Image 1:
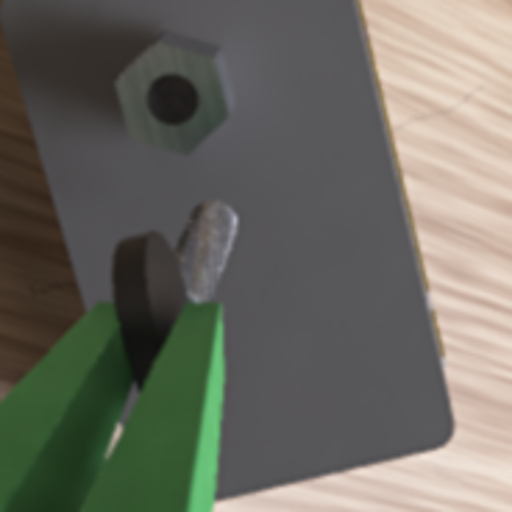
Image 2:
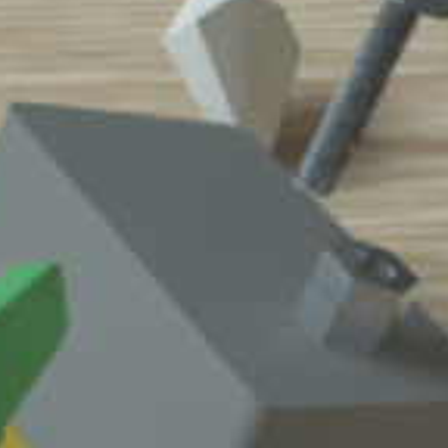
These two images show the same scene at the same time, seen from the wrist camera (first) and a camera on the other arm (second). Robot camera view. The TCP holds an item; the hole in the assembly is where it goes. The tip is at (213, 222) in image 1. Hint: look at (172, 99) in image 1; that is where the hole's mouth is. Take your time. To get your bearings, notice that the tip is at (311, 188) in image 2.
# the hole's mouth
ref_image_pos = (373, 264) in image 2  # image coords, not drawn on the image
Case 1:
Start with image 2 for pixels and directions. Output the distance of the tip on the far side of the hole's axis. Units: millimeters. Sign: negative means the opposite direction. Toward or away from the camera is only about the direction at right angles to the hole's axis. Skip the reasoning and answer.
8.3
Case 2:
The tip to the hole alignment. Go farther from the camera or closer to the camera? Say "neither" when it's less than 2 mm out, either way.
Closer
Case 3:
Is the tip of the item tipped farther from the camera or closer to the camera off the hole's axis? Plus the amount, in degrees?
Closer, 6 deg
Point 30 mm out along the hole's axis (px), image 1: (139, 159)
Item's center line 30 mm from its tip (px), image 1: (166, 336)
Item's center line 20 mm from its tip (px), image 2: (387, 37)
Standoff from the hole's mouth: 1.7 mm
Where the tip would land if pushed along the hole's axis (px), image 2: (306, 200)
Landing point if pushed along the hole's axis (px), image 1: (214, 218)
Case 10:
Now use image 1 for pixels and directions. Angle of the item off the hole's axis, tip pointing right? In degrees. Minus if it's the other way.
4
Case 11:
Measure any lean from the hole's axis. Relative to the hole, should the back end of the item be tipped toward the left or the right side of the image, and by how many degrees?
Toward the right side, 4 degrees
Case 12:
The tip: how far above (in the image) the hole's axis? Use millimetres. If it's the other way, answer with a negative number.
-12.5
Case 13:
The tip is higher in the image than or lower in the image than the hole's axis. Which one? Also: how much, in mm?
Lower, 12.5 mm
